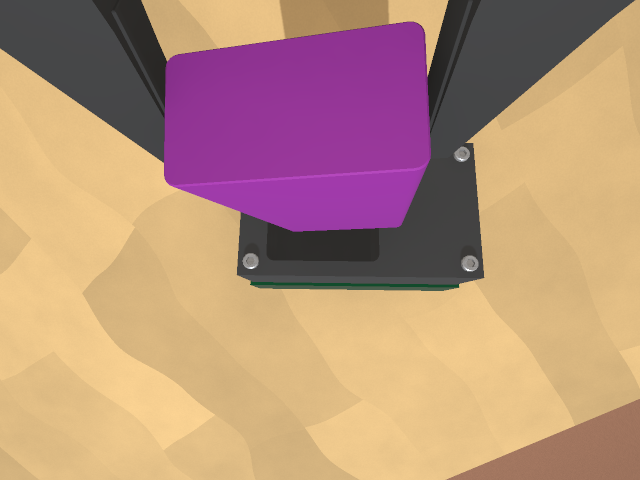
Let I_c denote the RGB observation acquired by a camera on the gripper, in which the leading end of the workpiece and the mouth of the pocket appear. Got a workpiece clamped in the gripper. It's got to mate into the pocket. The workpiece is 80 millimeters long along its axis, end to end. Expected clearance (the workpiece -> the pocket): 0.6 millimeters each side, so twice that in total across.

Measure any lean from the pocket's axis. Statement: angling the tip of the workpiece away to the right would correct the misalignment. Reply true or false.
false
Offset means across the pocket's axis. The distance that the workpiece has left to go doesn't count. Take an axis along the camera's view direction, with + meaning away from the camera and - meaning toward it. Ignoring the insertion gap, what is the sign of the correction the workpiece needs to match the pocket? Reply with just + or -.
-
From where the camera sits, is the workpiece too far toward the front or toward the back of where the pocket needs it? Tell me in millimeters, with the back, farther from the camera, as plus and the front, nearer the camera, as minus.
+11 mm
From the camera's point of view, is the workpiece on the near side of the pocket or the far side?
The far side.
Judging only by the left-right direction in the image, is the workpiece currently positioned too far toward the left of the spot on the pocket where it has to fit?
No
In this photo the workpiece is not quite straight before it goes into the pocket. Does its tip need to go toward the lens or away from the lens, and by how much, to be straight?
Toward the lens, 8.1°
